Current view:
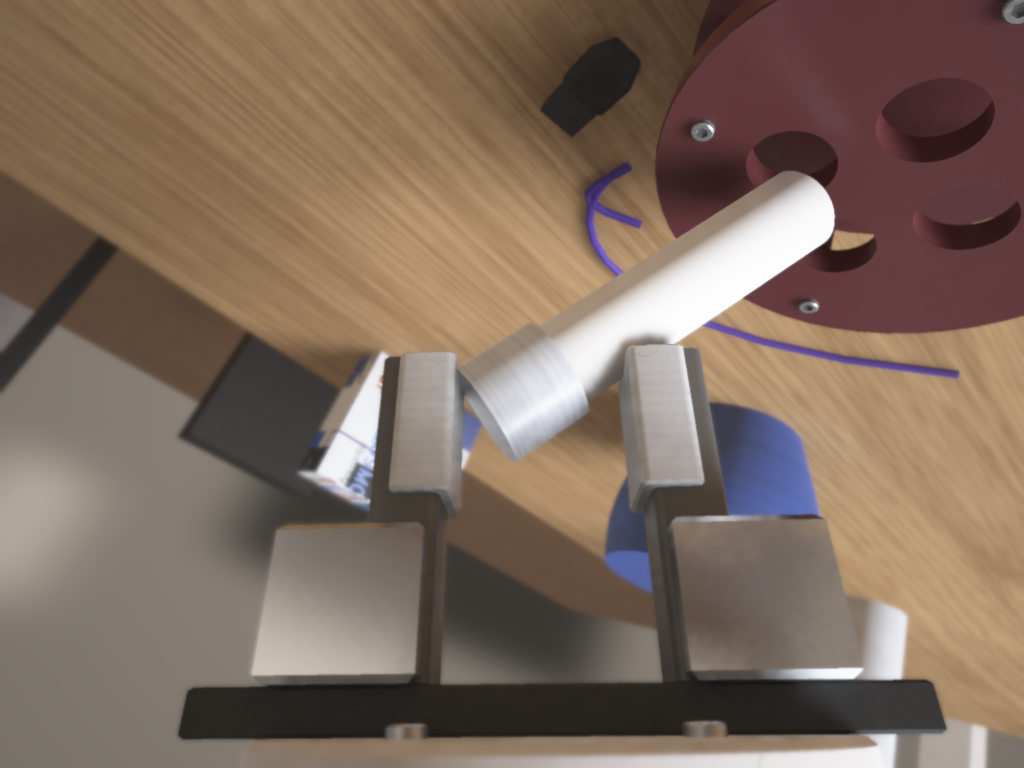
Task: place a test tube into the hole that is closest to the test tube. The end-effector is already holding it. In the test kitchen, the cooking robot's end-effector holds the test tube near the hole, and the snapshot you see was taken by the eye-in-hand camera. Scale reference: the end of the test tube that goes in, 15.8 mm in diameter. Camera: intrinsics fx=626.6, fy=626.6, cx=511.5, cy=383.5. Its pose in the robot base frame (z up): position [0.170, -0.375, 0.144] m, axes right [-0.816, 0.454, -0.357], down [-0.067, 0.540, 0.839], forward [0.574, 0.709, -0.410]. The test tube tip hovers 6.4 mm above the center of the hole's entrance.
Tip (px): (802, 207)
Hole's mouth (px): (790, 166)
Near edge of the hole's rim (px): (798, 131)
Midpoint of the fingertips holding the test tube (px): (540, 370)
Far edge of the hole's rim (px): (783, 198)
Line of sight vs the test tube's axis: 50.8 deg
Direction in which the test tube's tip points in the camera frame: [0.82, -0.54, 0.19]
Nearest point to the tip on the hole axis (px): (784, 190)
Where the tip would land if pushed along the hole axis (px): (808, 183)
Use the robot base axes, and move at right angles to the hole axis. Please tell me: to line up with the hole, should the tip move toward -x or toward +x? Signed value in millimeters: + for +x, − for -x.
2.6
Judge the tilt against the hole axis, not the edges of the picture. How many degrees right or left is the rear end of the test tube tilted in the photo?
34.8° left.
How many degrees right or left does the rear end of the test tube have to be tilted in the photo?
34.8° right.
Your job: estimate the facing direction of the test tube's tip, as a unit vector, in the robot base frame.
[-0.53, 0.22, -0.82]
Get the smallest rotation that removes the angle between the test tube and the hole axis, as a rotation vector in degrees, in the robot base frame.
[-13, -32, 0]
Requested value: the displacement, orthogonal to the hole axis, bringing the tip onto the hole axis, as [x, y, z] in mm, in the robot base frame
[2.6, -4.7, 0.0]
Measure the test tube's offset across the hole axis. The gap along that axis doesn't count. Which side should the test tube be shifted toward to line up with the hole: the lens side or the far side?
the lens side
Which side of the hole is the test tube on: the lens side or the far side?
the far side
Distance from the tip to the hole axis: 5.3 mm
